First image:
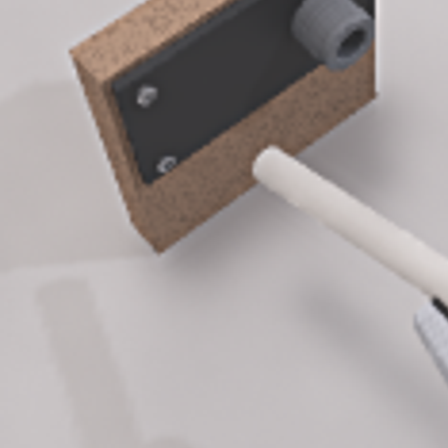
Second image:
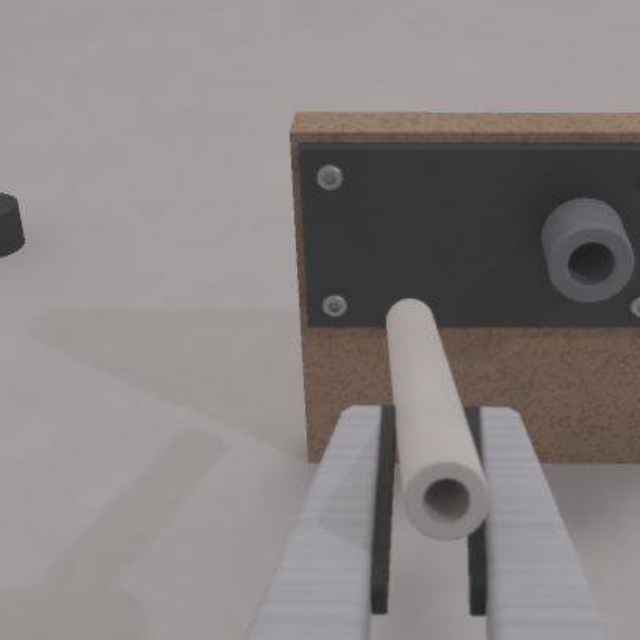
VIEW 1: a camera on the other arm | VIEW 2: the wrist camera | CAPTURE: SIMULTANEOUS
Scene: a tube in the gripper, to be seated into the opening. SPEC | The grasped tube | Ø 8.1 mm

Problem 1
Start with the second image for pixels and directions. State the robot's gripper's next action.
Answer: Swing the tube's rear end 6 deg to the left and 17 deg further from the camera, pivoting on its tip. Shift the tube 32.4 mm to the right and 1.4 mm nearer to the camera. Then slide it straight in.
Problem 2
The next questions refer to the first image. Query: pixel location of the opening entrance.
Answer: (352, 45)
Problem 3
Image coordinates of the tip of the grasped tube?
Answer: (268, 164)
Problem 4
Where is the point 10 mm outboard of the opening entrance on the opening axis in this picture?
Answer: (381, 72)
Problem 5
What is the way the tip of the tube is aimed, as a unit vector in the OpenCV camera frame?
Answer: [-0.67, -0.43, 0.61]
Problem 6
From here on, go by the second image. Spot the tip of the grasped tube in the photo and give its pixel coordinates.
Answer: (409, 322)
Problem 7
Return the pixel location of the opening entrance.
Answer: (591, 265)
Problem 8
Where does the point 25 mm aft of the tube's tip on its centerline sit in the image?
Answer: (416, 355)
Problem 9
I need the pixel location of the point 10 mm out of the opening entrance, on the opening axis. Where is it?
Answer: (600, 292)
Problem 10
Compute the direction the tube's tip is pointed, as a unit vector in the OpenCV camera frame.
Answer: [-0.04, -0.18, 0.98]
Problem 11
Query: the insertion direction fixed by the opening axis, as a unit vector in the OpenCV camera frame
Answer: [0.00, -0.48, 0.88]
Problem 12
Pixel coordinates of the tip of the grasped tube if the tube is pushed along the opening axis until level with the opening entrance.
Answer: (410, 299)
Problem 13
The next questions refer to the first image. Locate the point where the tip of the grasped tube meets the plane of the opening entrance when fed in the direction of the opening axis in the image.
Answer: (244, 140)
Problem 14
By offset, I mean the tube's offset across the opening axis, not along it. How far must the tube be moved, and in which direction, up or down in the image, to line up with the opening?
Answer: 31.9 mm up
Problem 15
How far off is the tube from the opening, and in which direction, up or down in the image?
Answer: 31.9 mm down
